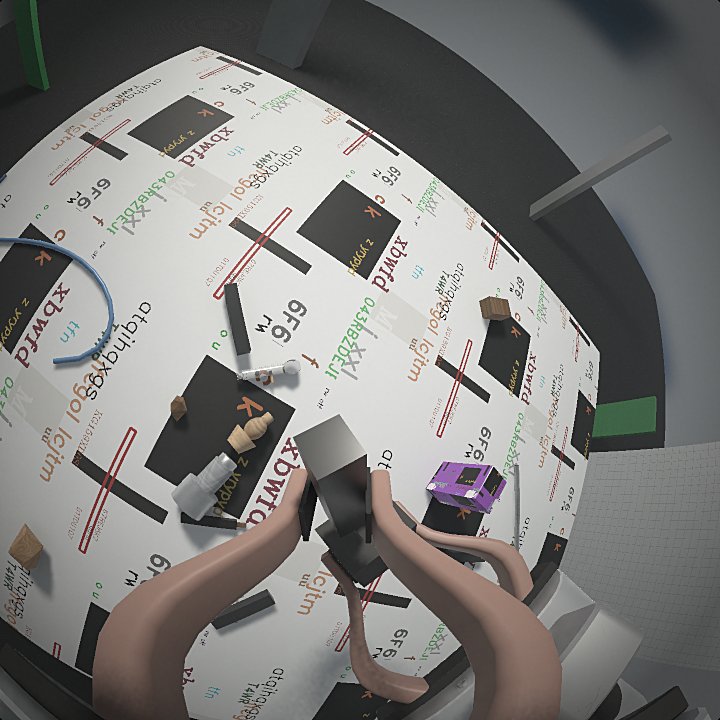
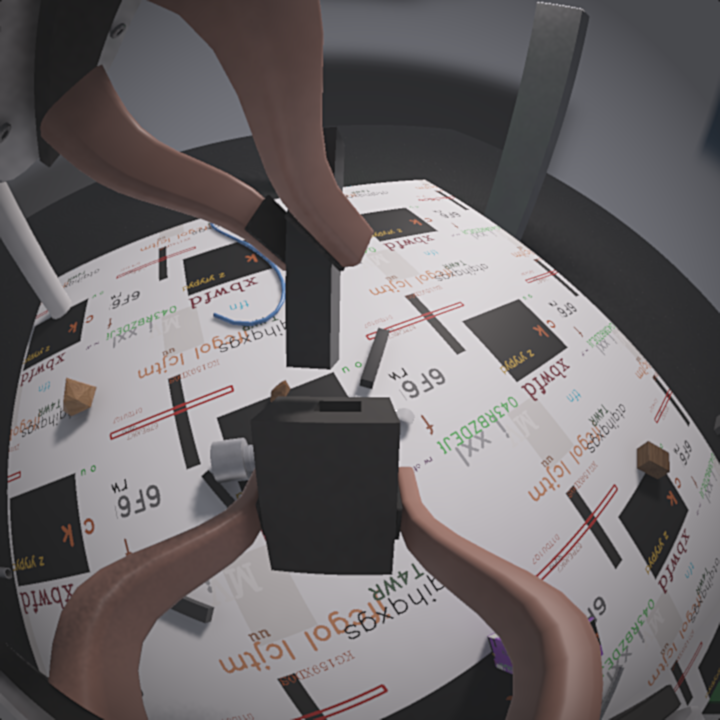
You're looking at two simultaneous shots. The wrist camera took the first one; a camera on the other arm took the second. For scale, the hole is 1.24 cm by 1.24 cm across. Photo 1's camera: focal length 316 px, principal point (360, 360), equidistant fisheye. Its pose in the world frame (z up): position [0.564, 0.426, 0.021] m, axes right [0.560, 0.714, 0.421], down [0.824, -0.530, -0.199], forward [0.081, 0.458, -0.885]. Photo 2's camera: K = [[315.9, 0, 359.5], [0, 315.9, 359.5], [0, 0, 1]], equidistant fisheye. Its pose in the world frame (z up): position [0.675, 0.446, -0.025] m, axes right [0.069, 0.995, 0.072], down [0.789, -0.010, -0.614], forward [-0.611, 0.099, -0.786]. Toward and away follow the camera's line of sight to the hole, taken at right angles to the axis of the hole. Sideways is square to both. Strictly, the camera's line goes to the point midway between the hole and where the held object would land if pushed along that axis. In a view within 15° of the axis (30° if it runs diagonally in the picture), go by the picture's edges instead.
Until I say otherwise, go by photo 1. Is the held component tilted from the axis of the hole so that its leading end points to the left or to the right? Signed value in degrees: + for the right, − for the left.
-3

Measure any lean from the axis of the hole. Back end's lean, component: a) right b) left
a

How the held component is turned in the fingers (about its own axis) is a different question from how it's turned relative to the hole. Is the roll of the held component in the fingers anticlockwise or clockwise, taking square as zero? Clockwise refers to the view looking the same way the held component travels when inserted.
anticlockwise

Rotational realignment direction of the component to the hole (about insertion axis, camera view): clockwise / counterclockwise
counterclockwise

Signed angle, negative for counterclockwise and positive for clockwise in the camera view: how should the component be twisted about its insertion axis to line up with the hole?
-7°

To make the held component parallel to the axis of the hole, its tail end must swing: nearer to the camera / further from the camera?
further

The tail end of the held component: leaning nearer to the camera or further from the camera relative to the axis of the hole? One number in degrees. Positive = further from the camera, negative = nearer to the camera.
-6
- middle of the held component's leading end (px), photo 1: (346, 518)
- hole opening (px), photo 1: (366, 521)
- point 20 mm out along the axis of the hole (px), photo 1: (361, 505)
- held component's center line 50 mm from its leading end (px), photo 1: (334, 471)
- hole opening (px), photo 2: (338, 406)
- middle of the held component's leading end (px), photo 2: (314, 363)
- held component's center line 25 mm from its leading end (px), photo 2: (314, 272)
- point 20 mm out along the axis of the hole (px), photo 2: (338, 332)
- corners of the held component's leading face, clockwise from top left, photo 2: (286, 367), (299, 357), (339, 359), (330, 369)
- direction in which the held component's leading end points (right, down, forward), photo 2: [-0.02, 0.98, 0.22]
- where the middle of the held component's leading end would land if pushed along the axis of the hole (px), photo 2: (314, 403)
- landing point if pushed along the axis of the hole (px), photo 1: (350, 526)
